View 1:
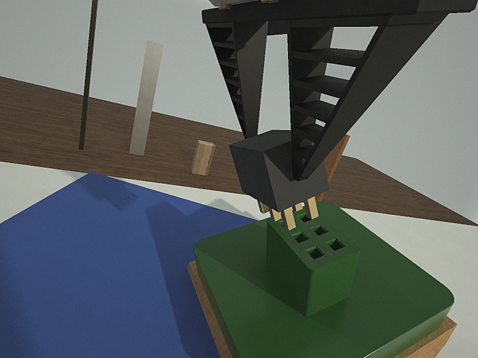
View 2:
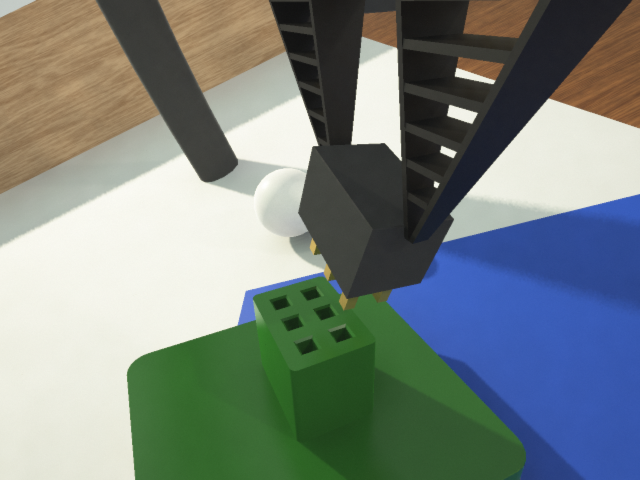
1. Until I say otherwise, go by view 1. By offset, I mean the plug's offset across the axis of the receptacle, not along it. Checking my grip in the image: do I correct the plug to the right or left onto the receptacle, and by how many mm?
Right, 11.8 mm

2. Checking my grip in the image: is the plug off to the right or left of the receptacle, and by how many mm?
Left, 11.8 mm

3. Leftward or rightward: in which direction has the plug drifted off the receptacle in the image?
Leftward

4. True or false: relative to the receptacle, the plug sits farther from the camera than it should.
False

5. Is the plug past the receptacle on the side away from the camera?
No

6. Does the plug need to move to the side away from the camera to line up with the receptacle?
Yes

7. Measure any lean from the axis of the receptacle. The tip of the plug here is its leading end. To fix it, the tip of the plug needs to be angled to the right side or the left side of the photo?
It needs to be angled to the left side.

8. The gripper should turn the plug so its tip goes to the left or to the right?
So the tip goes to the left.

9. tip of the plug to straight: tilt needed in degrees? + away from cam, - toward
+9°

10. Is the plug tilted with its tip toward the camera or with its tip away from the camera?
It's tilted 9° with its tip toward the camera.
